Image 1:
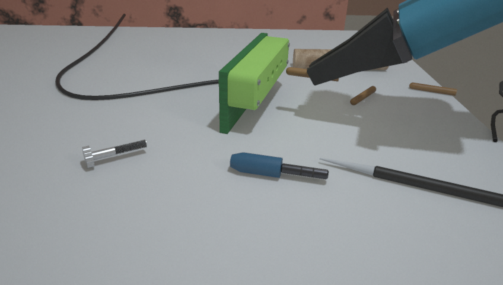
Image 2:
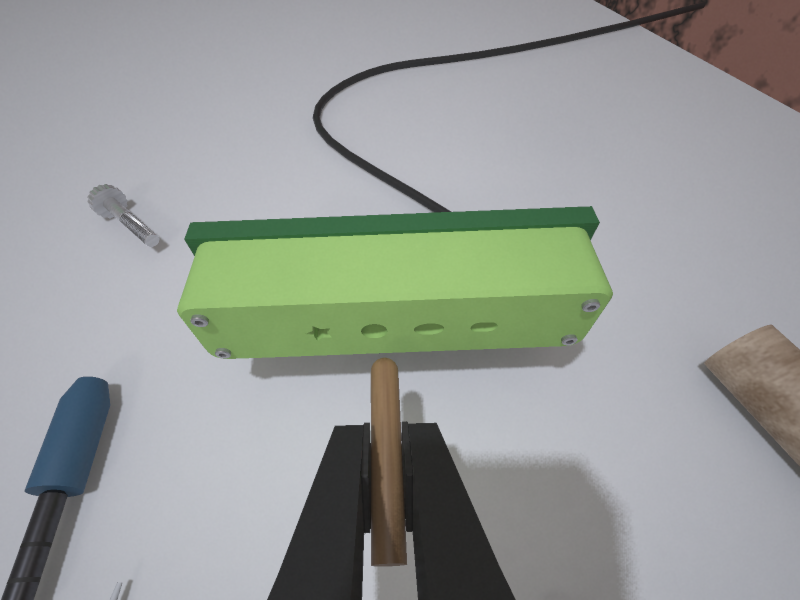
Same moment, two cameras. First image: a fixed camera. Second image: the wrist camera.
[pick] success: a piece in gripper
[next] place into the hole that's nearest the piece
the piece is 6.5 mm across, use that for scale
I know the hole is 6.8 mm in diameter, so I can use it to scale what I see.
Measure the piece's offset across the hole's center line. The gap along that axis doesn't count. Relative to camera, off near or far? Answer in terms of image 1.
Far
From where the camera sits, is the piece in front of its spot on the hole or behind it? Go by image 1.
behind
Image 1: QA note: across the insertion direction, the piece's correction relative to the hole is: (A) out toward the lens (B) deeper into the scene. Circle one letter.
A
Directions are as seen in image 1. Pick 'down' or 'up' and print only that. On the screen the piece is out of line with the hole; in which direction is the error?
up
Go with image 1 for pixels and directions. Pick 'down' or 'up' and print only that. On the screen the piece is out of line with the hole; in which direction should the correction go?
down
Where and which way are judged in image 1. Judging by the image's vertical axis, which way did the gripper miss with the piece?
Up
